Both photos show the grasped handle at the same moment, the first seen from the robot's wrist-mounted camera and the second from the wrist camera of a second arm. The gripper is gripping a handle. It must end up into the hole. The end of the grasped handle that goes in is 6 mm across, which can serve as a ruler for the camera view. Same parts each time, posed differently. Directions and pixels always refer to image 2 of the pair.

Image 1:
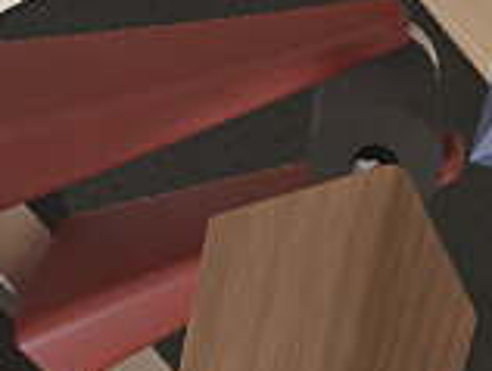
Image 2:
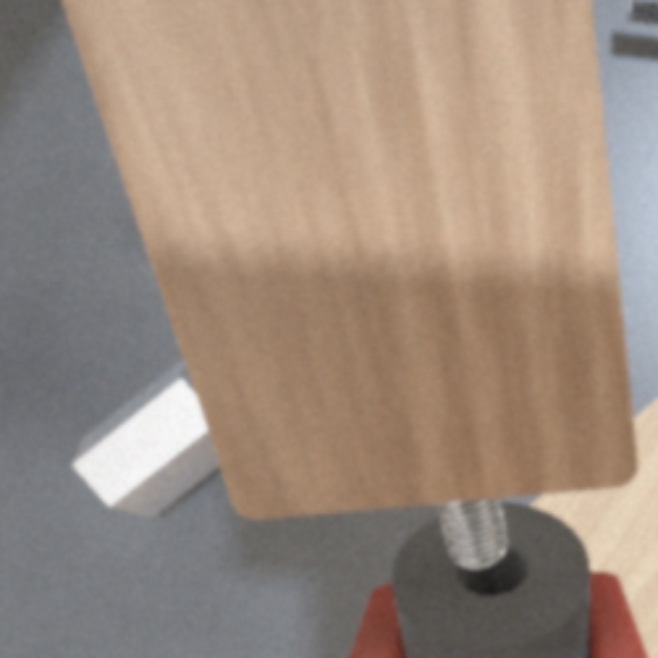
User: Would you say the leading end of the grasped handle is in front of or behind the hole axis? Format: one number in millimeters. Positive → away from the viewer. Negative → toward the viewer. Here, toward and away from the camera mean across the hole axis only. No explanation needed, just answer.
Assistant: -0.3
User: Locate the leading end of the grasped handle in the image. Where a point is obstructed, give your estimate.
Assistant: [478, 546]
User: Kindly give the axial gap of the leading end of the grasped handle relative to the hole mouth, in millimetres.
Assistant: 3.8

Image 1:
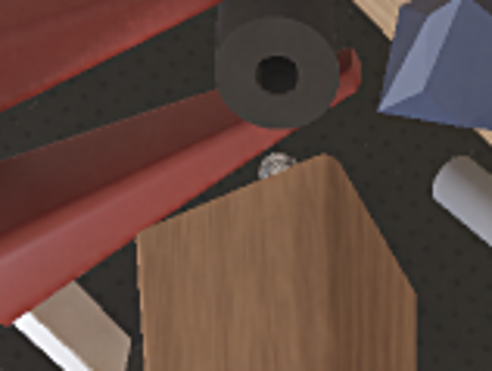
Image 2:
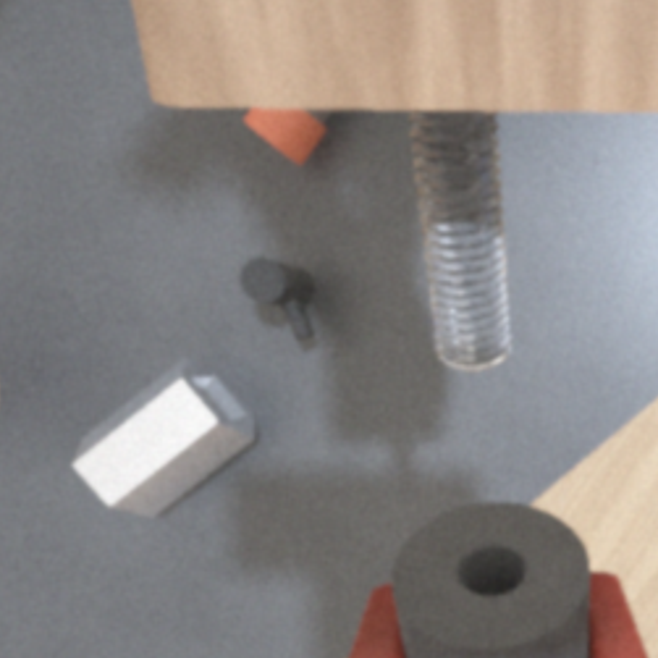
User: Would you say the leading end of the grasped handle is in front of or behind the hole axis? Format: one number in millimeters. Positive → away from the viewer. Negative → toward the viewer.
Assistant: 0.0
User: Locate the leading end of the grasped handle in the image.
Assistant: [474, 352]
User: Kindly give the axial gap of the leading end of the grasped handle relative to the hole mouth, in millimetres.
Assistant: 26.3

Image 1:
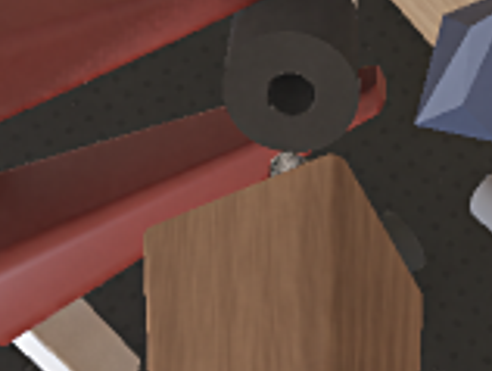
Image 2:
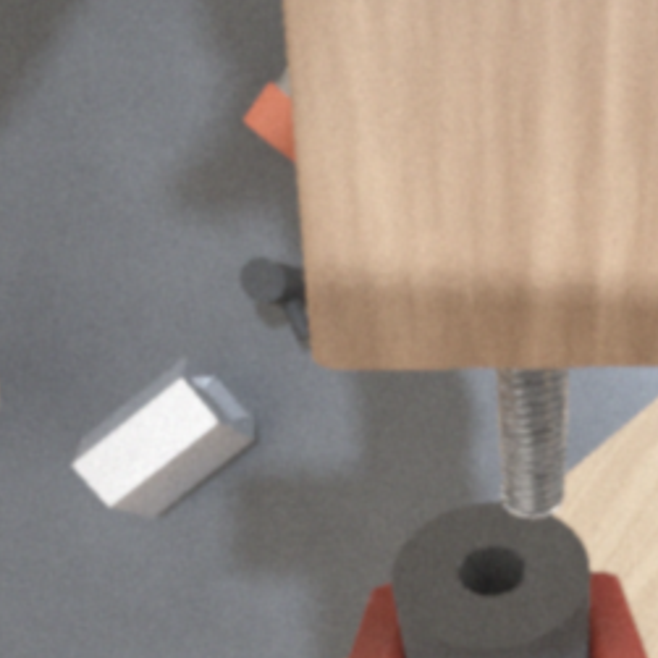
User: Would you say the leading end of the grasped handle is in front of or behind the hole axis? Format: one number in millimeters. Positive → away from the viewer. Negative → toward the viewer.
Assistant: -2.2
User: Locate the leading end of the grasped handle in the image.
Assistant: [533, 499]
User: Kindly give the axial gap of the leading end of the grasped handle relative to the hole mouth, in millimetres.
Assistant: 11.6

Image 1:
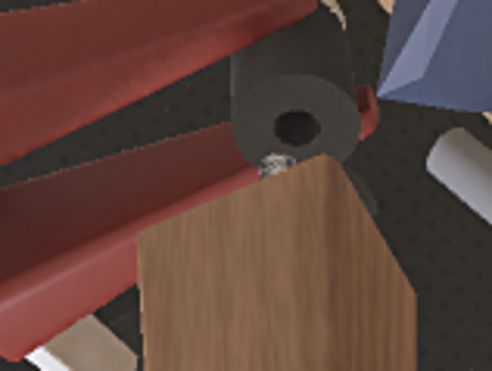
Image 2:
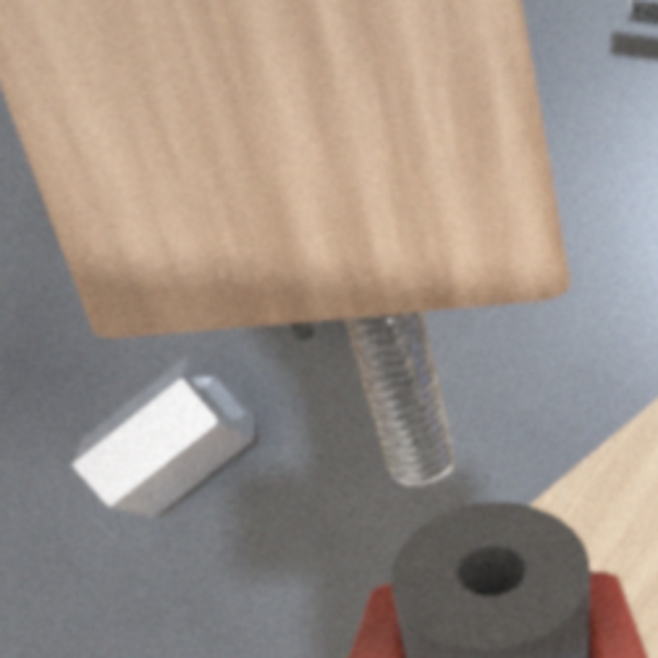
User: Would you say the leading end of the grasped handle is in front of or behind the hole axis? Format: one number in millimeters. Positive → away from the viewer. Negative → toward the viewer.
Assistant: -0.4
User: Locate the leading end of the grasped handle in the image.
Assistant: [422, 465]
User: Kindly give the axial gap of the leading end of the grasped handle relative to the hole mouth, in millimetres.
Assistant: 15.2

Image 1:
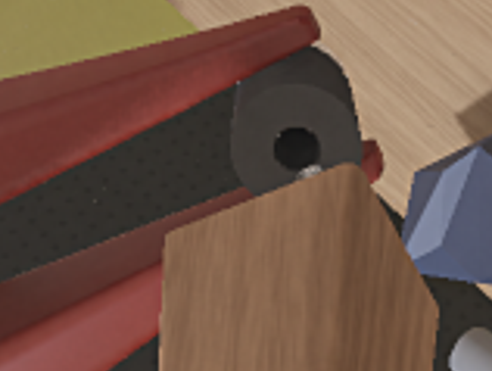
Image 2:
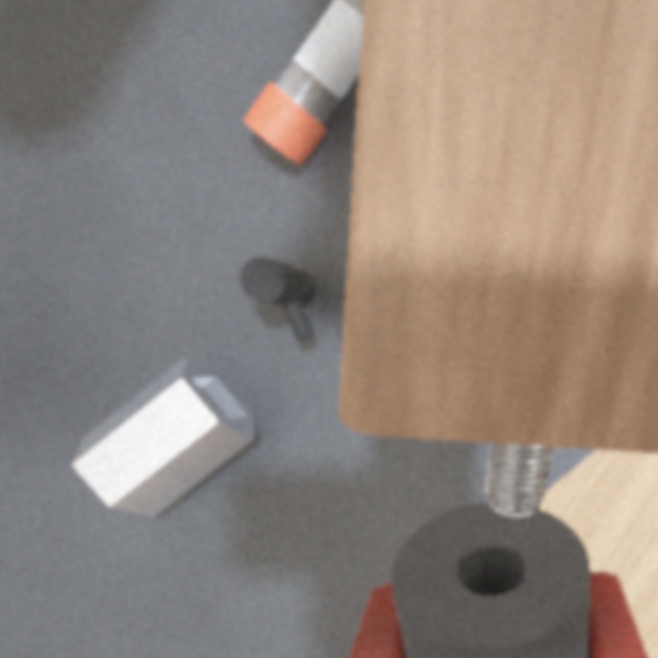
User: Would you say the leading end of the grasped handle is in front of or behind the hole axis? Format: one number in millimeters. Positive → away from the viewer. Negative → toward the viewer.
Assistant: 1.4
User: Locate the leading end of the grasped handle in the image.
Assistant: [514, 495]
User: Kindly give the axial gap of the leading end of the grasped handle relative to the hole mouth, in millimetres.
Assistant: 8.9

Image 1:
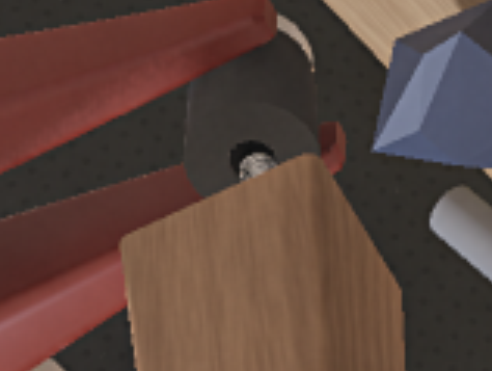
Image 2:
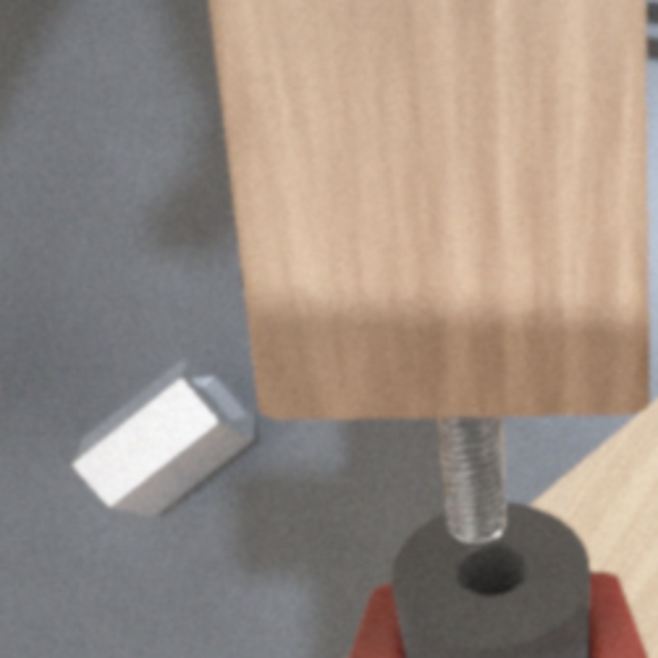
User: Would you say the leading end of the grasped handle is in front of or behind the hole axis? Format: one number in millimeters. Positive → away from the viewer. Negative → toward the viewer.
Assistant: 1.9
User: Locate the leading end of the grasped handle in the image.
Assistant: [477, 525]
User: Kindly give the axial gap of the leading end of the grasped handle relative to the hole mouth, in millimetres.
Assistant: 4.7
